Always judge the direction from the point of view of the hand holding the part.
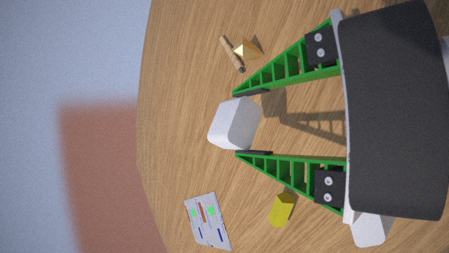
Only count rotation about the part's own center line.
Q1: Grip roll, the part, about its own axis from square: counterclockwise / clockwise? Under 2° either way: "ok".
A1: clockwise
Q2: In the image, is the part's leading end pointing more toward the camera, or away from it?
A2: away
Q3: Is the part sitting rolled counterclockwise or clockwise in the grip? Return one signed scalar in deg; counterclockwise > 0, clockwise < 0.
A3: -28
